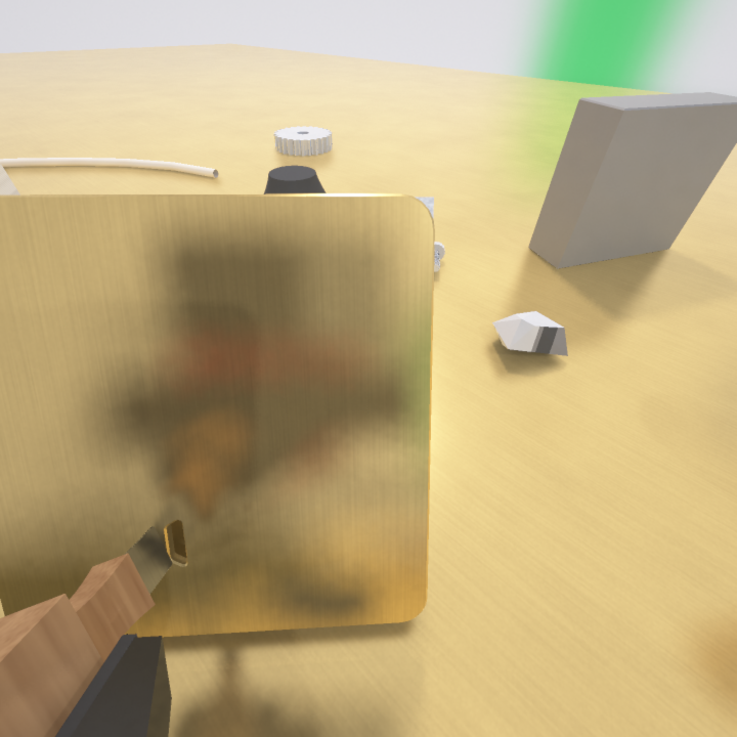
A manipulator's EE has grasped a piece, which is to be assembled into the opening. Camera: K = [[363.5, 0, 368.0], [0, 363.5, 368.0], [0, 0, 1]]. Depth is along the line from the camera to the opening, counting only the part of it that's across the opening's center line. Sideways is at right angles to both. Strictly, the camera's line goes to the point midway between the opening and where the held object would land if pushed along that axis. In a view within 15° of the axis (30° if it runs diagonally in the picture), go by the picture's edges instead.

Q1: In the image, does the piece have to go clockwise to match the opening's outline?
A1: Yes.
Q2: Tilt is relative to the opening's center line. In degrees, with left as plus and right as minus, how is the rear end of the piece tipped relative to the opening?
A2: +3°
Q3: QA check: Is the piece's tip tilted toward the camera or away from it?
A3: The tip is tilted 3° away from the camera.
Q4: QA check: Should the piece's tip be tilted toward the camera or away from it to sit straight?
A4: The tip should be tilted 3° toward the camera.
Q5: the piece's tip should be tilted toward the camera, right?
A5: yes
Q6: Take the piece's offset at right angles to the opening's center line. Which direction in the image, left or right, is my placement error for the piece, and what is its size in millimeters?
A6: Left, 2.2 mm
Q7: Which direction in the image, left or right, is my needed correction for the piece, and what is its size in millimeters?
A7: Right, 2.2 mm
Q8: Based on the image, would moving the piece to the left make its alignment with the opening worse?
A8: Yes
